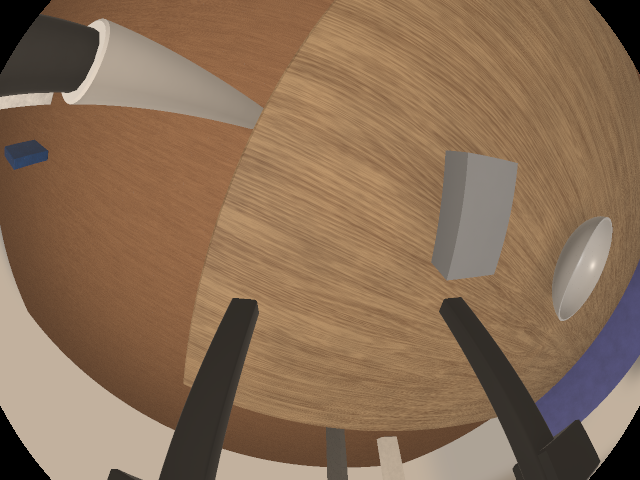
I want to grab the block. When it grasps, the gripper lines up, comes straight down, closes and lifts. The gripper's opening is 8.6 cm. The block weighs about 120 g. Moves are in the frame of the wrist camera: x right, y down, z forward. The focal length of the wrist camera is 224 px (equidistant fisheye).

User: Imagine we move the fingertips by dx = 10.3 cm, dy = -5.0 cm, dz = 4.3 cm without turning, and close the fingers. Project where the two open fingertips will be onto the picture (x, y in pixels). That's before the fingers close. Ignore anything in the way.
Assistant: (432, 209) and (512, 218)

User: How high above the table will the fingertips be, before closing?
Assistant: 1.5 cm

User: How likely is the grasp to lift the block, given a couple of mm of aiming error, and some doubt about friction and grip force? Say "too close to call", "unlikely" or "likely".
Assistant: likely

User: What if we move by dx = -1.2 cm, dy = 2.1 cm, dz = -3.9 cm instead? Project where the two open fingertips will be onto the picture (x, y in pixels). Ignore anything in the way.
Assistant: (201, 391) and (451, 389)

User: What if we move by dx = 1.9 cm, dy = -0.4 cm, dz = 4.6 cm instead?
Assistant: (307, 279) and (431, 279)

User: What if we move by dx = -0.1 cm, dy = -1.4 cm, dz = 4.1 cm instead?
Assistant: (273, 264) and (408, 266)

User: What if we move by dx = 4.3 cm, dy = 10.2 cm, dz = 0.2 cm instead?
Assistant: (345, 449) and (461, 425)
